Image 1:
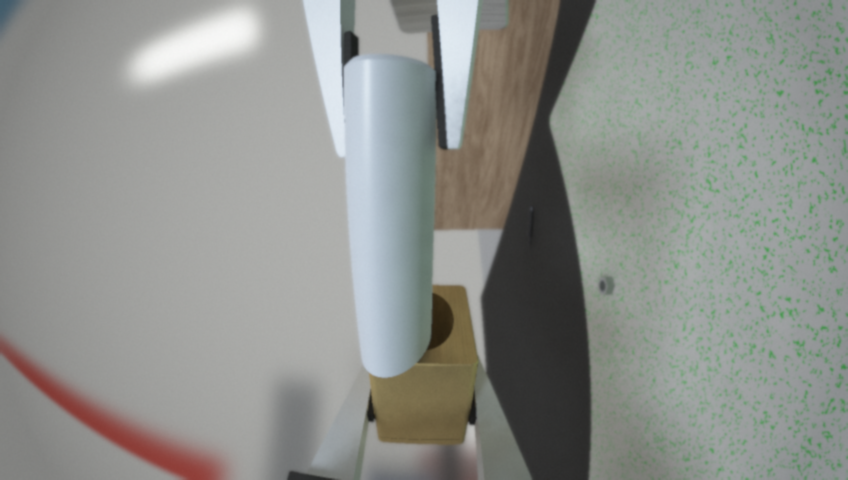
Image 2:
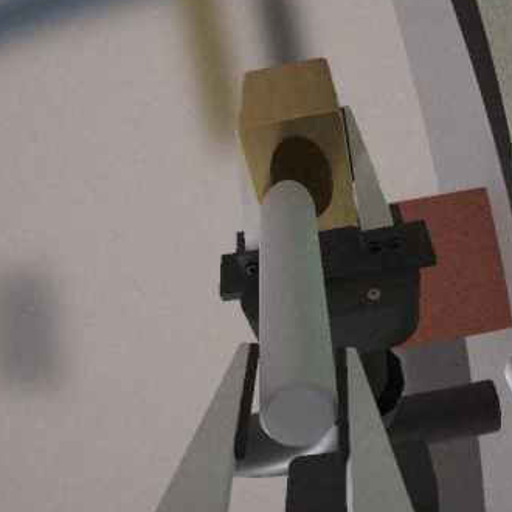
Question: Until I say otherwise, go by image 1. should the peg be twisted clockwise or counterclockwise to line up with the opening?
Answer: counterclockwise
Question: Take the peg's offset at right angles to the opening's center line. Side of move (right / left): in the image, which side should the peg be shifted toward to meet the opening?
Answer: Right
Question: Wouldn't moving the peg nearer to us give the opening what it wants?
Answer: No
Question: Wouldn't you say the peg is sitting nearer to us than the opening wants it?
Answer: Yes
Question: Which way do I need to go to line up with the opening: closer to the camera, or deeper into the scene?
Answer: Deeper into the scene.
